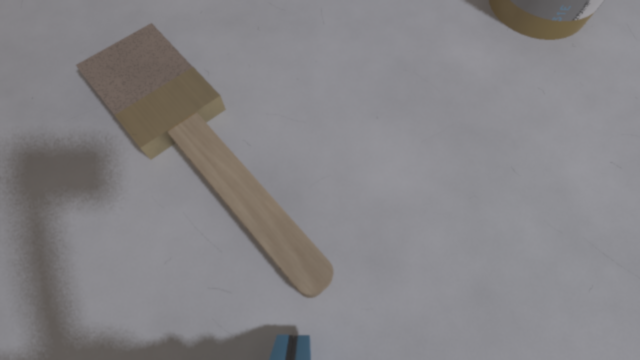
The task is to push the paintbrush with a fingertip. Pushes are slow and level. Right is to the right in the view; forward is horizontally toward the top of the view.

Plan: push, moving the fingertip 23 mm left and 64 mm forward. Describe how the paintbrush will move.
It slides, and turns counterclockwise by about 10° (seen from above).

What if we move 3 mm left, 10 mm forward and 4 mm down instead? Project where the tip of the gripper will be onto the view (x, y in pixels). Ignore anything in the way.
[287, 329]

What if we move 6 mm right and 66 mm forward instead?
[308, 204]
